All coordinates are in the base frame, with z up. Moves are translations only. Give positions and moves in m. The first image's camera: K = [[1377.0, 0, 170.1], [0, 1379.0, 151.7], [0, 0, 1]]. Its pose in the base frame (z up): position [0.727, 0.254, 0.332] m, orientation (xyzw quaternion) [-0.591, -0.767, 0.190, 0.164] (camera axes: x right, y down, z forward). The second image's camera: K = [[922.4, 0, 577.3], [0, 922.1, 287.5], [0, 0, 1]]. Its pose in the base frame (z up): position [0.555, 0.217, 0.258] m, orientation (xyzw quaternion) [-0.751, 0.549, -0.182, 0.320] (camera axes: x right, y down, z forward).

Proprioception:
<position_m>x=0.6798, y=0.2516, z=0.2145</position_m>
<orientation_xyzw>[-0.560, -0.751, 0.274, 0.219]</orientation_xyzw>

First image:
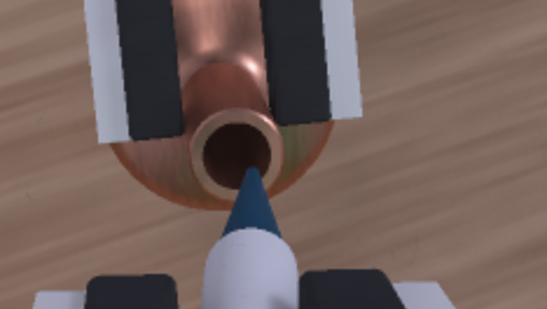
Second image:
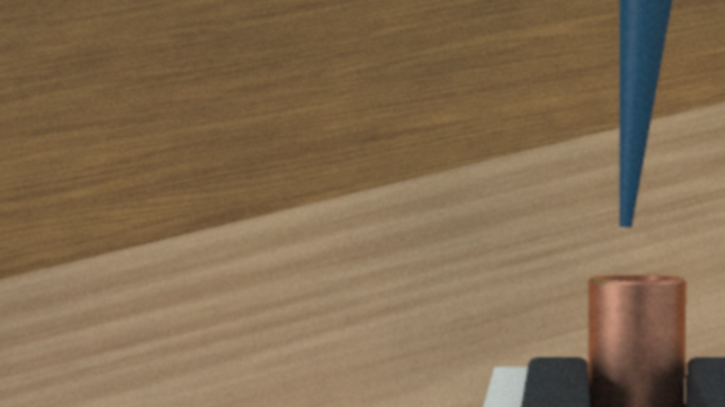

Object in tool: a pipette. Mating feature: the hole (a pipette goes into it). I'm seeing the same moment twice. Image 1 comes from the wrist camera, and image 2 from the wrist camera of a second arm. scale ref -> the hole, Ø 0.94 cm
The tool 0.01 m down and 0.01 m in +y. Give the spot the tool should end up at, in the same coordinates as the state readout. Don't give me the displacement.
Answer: x=0.6798, y=0.2616, z=0.2045
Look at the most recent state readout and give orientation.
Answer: [-0.560, -0.751, 0.274, 0.219]
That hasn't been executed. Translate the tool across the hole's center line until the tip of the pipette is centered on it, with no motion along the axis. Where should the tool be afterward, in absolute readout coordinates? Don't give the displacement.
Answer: x=0.6797, y=0.2499, z=0.2150
